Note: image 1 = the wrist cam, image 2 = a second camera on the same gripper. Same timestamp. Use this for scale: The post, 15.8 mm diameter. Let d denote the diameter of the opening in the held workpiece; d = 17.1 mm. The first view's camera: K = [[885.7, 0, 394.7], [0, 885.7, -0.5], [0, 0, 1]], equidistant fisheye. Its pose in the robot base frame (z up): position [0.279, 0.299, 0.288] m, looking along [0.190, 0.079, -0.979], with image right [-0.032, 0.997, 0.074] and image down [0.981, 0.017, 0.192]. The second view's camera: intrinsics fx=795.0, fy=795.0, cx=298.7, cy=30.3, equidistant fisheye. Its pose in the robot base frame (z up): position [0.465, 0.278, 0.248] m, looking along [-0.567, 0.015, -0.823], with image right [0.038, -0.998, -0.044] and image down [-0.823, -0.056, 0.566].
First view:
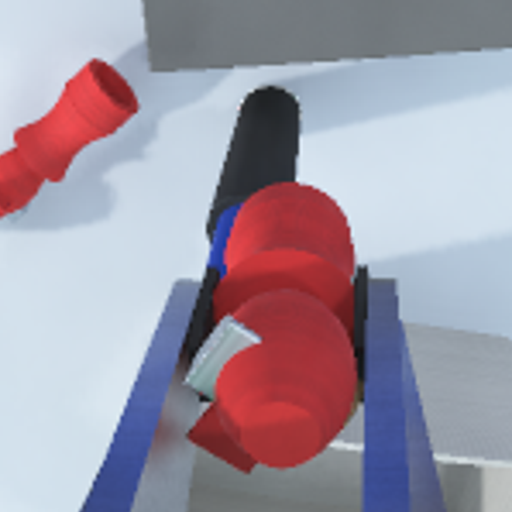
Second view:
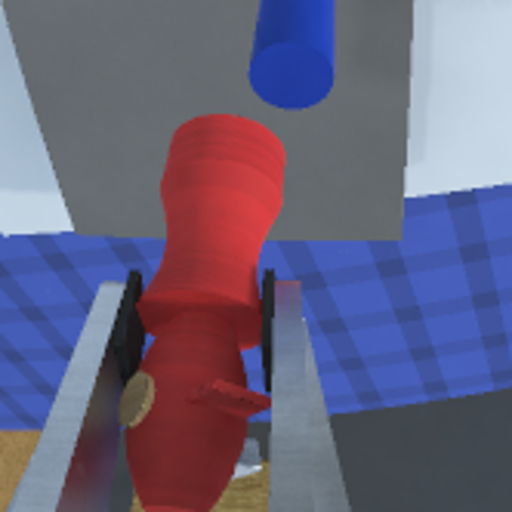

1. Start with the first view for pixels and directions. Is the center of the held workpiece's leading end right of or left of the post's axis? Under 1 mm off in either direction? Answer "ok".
Right

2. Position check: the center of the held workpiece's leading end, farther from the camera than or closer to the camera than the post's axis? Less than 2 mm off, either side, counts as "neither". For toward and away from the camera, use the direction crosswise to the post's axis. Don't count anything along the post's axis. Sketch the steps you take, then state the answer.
The first view: leading end at (291, 238), post at (234, 314)
The second view: leading end at (227, 151), post at (291, 76)
Let g be the gap along the axis, d the offset away from the first view's camera, and s the offset to the right in the first view
s ≈ 9.3 mm
In the first view it looks -16.6 mm out along the axis: 0.53 g + 0.85 d - 0.04 s = -16.6
In the second view it looks 15.9 mm out along the axis: 0.61 g - 0.78 d - 0.08 s = 15.9
Solving: g = 1.6 mm, d = -20.1 mm
Answer: Closer

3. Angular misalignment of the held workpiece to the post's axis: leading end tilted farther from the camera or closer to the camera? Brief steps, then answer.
If it were straight, the held workpiece would be seen about 27° from end-on
It's seen about 19° from end-on
Its back end leans 27 - 19 = 8° closer to the camera, so its leading end points farther from the camera
Answer: Farther
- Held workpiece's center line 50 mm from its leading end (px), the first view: (284, 354)
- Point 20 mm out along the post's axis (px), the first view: (224, 370)
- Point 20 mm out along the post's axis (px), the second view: (285, 150)
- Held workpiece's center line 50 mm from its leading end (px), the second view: (191, 385)
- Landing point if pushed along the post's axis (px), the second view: (228, 146)
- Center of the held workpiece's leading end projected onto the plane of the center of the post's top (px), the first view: (291, 235)
